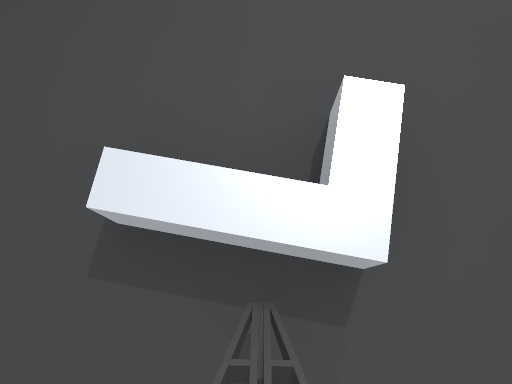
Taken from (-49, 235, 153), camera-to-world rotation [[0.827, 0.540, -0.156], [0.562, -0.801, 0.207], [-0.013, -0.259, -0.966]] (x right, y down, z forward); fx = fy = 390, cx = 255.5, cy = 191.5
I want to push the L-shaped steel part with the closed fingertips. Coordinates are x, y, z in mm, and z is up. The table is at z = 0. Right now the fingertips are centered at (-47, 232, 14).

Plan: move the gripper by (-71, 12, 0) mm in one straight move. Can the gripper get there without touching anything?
No

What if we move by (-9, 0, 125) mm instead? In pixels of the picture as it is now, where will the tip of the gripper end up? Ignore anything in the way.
(50, 253)

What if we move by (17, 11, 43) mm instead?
(347, 315)
